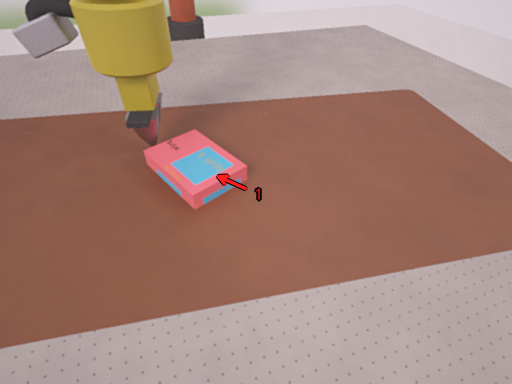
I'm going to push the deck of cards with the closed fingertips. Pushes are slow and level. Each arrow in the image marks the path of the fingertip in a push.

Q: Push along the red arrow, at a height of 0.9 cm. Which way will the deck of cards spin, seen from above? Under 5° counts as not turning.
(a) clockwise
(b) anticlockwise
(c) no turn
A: c

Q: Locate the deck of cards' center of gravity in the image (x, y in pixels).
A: (195, 165)
